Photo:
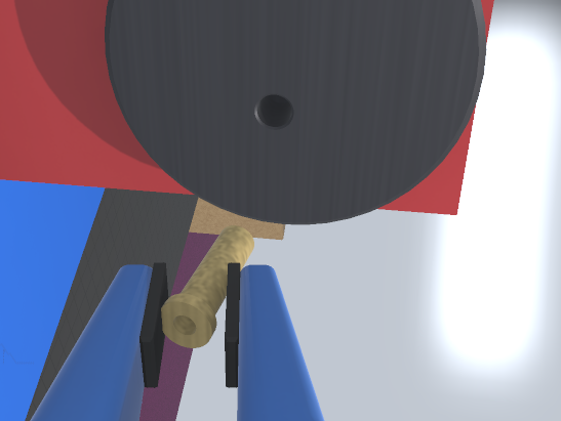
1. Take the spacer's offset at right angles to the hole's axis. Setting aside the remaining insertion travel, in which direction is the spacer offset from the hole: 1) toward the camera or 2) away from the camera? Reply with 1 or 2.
2
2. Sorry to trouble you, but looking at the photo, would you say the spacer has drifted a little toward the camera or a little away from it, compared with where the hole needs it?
away
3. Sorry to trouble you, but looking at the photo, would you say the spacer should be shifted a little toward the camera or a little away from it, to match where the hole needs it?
toward
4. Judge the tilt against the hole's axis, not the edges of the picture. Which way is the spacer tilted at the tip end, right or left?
Right
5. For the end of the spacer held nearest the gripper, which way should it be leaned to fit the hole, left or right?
right
